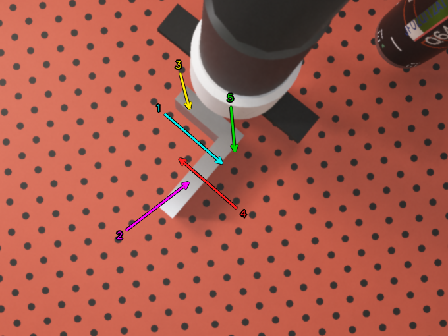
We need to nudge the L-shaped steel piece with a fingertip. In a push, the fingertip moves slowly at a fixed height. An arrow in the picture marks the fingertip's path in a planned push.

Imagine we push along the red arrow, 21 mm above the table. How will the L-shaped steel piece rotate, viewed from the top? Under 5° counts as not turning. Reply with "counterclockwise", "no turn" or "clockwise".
clockwise
